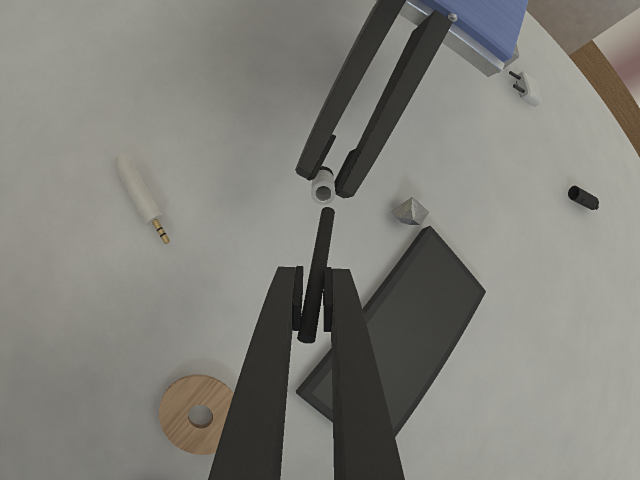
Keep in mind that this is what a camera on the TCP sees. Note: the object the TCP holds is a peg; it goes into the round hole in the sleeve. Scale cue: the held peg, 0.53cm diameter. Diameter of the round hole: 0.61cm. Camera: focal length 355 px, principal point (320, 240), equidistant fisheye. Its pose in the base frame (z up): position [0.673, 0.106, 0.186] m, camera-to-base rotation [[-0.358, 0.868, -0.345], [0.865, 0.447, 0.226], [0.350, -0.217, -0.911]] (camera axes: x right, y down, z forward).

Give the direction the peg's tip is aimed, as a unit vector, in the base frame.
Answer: [-0.90, -0.05, -0.42]

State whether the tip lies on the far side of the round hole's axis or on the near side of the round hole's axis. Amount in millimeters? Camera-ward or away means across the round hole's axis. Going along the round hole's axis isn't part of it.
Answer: far side, 7.2 mm

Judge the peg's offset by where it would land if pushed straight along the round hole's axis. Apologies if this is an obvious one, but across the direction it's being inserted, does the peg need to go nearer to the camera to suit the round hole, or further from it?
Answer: nearer

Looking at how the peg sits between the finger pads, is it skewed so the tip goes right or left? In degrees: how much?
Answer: right, 7°

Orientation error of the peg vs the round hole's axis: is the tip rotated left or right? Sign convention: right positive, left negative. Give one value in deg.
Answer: 8

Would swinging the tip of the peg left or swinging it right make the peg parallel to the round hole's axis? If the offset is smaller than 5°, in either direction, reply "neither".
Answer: left

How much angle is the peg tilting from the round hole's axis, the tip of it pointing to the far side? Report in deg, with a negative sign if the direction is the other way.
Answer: -19

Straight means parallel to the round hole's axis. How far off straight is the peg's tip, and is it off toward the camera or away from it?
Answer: 19°, toward the camera

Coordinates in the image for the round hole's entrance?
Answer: (323, 193)

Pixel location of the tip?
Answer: (328, 212)

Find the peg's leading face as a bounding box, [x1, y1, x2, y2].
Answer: [321, 206, 334, 217]

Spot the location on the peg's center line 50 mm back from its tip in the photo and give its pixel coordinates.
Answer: (308, 325)

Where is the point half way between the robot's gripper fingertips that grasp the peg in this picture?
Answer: (313, 279)

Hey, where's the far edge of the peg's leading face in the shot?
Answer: (328, 217)

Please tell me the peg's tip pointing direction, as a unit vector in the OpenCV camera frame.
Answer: [0.13, -0.72, 0.68]

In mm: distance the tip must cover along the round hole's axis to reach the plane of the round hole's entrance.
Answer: 1.1 mm

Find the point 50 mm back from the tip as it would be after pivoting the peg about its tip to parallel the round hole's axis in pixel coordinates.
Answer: (331, 286)

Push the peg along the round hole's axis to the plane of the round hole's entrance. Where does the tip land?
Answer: (328, 211)

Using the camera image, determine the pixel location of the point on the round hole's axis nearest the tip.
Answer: (323, 194)
